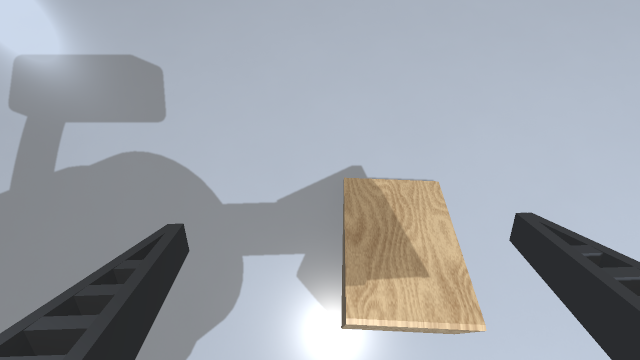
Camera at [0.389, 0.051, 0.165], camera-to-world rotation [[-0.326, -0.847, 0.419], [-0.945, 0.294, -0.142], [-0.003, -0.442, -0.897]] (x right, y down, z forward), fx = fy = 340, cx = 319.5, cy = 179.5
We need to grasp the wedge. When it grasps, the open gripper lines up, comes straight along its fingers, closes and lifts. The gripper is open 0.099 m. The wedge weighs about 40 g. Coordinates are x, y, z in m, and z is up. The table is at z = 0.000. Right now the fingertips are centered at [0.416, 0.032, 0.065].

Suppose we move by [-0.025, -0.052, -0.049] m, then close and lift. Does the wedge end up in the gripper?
No
